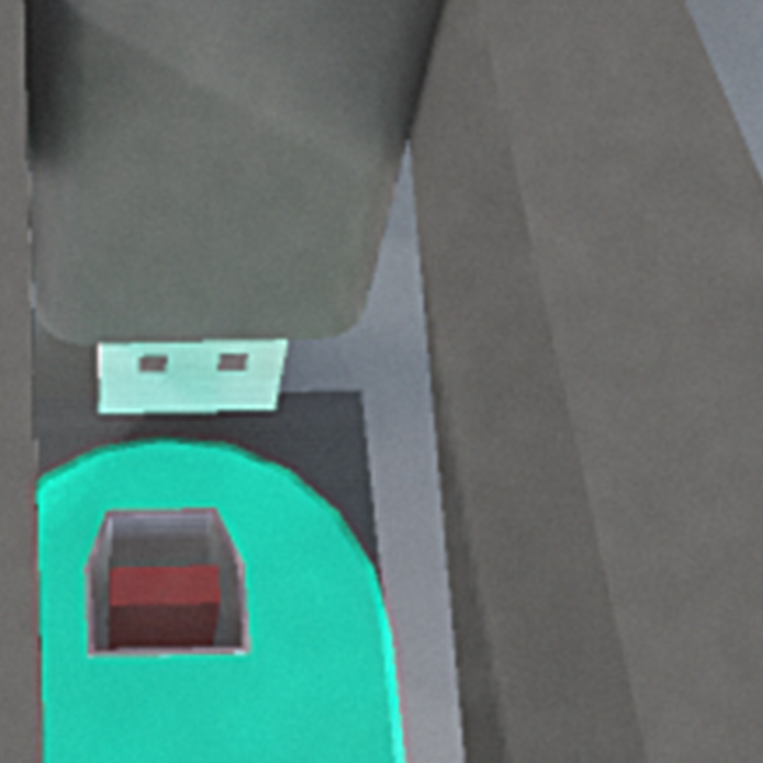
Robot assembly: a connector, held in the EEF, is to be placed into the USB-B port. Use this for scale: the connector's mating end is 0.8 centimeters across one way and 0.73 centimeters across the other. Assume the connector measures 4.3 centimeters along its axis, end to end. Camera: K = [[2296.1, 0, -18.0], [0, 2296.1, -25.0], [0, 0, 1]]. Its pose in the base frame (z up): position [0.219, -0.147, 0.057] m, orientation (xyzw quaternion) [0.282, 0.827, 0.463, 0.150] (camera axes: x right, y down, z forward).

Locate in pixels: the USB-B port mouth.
(165, 581)

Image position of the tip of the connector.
(182, 340)

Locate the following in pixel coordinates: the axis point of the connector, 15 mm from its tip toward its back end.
(197, 191)

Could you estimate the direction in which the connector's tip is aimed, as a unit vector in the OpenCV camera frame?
[0.03, 0.55, 0.84]

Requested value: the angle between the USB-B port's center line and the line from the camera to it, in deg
17

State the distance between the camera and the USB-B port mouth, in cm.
13.9 cm

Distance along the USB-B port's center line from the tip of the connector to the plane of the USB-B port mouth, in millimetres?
31.8 mm

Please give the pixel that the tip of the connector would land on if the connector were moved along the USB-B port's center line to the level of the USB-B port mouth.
(161, 551)

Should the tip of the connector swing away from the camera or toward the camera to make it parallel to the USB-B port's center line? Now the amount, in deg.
1° away

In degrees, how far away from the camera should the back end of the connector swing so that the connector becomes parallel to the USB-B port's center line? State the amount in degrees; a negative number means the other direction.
-1

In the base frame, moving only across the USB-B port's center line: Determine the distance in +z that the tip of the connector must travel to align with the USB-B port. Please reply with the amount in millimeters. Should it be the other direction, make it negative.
1.8

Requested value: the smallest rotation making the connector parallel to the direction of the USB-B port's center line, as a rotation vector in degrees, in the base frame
[-1, 1, 0]

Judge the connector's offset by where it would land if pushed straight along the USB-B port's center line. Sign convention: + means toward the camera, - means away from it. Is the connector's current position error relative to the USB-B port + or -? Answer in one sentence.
The error is -.

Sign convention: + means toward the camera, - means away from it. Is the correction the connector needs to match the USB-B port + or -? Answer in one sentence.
The correction is +.

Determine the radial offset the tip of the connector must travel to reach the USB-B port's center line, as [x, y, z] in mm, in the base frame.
[-0.1, 0.1, 1.8]

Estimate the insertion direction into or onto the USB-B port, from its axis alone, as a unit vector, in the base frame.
[0.58, 0.82, 0.00]
